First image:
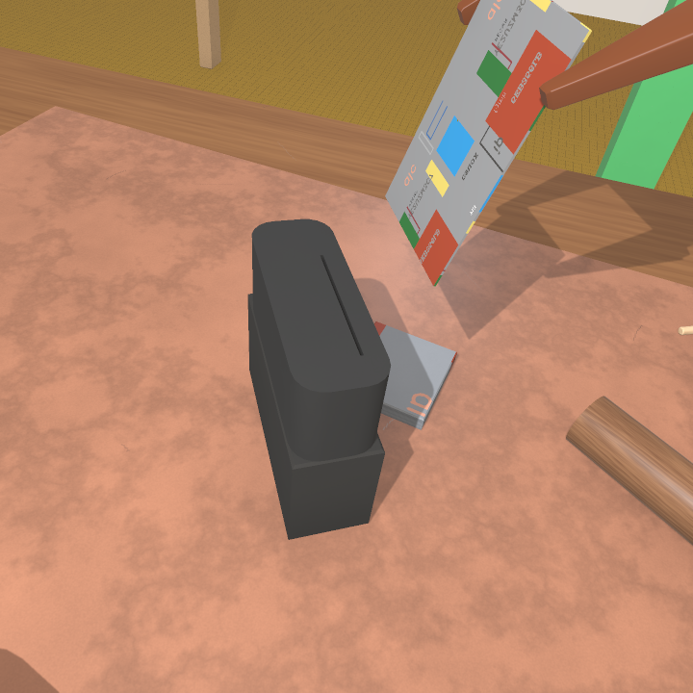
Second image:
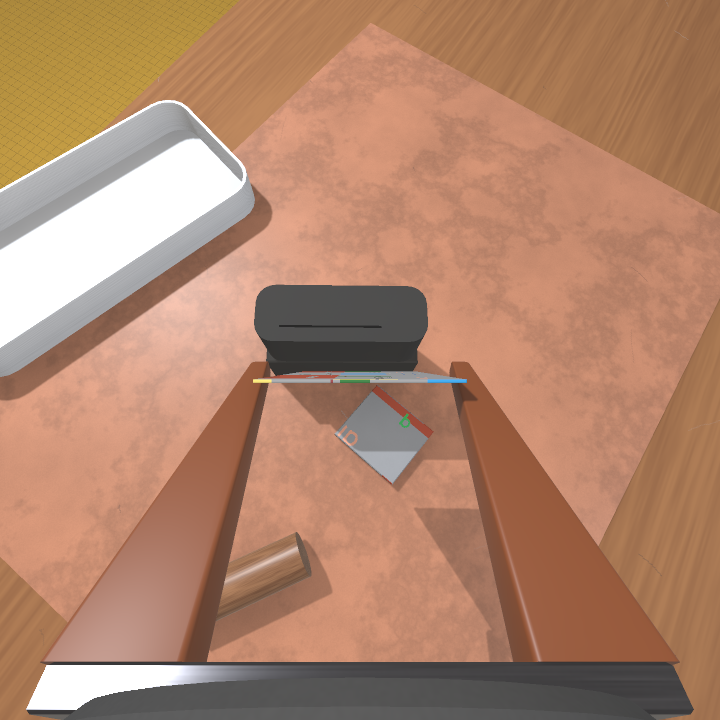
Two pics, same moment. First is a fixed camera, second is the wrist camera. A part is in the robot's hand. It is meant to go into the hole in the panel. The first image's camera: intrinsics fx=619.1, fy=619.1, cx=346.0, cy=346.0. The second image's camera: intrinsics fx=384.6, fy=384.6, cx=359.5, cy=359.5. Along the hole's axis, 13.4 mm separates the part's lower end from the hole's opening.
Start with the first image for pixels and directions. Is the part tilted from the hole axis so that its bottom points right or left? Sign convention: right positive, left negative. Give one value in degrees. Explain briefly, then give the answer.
Bottom at (408, 238)
50 mm back along its center line: (476, 111)
If it were straight, that would be at (434, 104)
The difference has a component of 43.8 px right
At about 3.21 px/mm, that's 43.8 / 3.21 = 13.6 mm
Its rear end leans asin(13.6 / 50) = 16° that way, so its bottom points left
Final answer: -16
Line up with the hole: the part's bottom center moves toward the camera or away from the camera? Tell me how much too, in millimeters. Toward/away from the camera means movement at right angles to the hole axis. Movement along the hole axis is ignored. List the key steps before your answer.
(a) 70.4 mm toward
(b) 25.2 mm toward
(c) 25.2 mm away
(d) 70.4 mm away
The first image: bottom at (408, 238), hole at (340, 301)
The second image: bottom at (359, 372), hole at (330, 326)
Let g be the gap along the axis, d the offset away from the first image's camera, and s the offset to the right in the first image
s ≈ 20.6 mm
In the first image it looks 25.7 mm out along the axis: 0.76 g + 0.65 d - 0.04 s = 25.7
In the second image it looks 11.4 mm across the axis (right is positive): 0.86 d - 0.5 s = 11.4
Solving: g = 13.3 mm, d = 25.2 mm
Final answer: b
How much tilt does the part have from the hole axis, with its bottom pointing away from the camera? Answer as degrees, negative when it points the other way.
-5
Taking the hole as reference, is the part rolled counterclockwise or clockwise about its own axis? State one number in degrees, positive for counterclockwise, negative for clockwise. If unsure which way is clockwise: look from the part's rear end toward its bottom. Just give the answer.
0
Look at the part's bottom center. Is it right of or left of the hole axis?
Right
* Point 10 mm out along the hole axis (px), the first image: (342, 279)
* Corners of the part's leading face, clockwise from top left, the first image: (385, 198), (387, 198), (433, 284), (431, 283)
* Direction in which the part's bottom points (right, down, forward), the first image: [-0.37, 0.69, 0.62]
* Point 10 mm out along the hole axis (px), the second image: (329, 319)
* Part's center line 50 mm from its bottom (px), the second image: (359, 376)
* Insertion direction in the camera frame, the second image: [-0.03, 0.29, 0.96]
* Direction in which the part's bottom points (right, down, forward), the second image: [0.00, 0.01, 1.00]
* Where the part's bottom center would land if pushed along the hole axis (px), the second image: (359, 379)
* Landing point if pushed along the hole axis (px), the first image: (402, 267)
